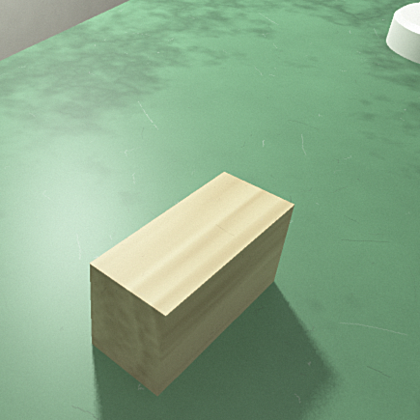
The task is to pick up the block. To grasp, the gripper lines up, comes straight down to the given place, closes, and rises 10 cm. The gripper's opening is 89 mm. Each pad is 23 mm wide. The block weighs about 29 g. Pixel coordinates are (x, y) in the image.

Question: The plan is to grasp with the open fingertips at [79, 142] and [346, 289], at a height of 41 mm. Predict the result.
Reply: The fingers miss it, and close on air.
